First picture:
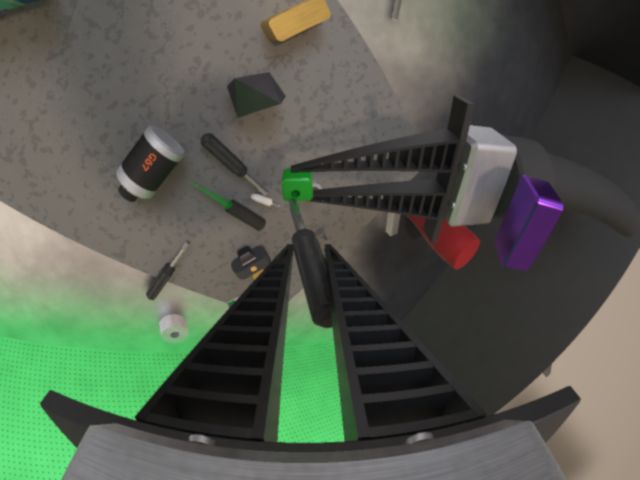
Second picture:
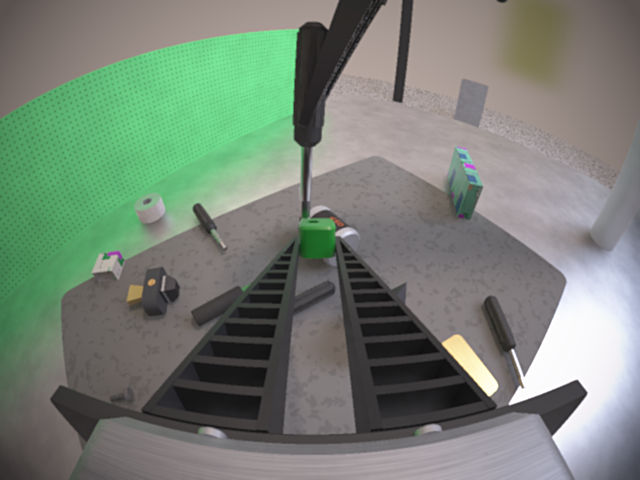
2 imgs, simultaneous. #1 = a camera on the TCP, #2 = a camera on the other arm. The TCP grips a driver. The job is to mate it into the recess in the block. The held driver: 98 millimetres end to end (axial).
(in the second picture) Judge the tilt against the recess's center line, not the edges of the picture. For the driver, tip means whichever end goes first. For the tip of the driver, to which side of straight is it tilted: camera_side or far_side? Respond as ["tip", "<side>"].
["tip", "far_side"]

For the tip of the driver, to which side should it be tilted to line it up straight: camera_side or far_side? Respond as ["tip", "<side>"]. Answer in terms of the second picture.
["tip", "camera_side"]

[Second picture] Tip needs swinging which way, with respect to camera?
Toward the camera.

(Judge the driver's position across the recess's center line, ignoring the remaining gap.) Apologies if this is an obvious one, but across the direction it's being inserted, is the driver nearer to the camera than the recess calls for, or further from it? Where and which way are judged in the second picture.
further

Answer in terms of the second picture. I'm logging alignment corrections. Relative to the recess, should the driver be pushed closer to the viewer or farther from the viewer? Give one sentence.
It should be pushed closer to the viewer.

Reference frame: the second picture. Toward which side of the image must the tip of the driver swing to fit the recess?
Right

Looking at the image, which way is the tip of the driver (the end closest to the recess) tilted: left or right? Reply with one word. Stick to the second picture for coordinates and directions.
left

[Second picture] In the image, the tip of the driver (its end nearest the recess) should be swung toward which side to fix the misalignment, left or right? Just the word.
right

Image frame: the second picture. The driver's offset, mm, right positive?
-4.5 mm

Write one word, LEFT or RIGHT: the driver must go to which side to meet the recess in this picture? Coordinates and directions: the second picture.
RIGHT

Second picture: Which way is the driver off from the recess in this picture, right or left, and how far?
Left, 4.5 mm
